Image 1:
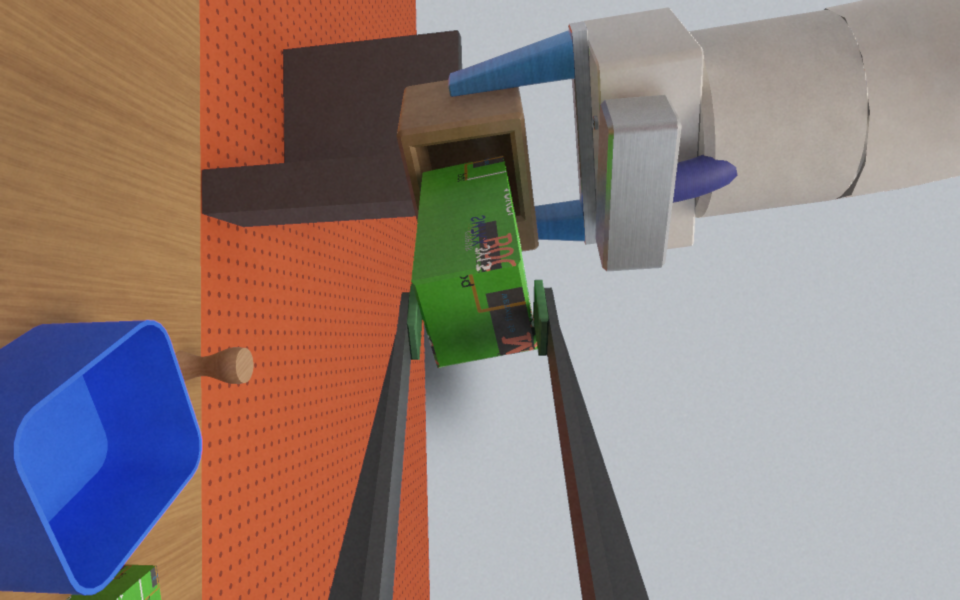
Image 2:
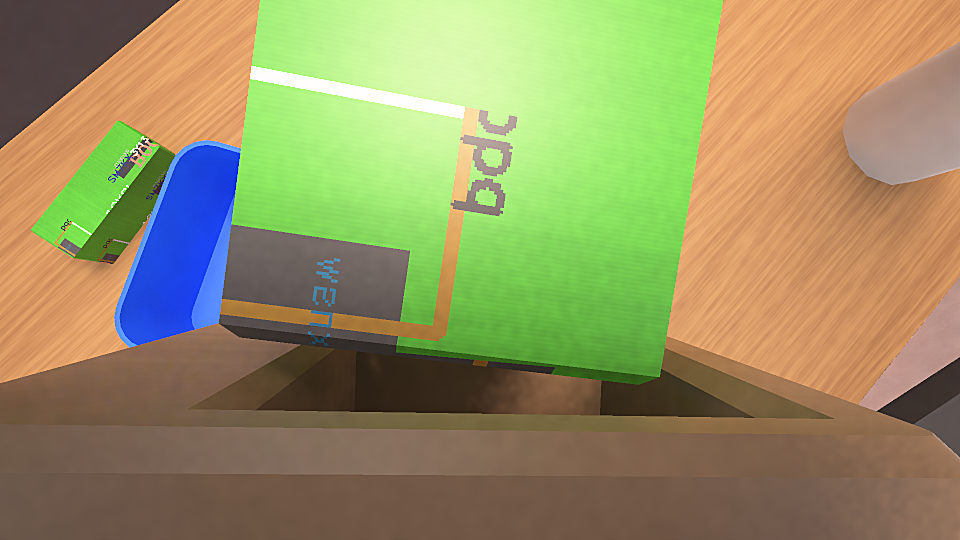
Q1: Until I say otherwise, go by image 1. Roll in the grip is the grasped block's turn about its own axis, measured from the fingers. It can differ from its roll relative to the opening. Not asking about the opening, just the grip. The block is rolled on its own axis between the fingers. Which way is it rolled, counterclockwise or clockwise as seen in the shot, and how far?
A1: Counterclockwise, 10°

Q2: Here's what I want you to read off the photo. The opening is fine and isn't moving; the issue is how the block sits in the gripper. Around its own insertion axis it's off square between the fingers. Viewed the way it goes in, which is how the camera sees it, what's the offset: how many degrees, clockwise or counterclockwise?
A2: 10 degrees counterclockwise

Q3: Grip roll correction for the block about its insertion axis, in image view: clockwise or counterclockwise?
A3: clockwise

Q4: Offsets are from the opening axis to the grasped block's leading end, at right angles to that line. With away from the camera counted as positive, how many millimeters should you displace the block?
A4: -5.2 mm

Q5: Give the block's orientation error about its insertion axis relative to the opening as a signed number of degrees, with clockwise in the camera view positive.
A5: -3°

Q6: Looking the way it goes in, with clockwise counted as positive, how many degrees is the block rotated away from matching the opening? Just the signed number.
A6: -3

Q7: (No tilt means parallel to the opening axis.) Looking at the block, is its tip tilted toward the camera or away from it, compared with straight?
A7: away
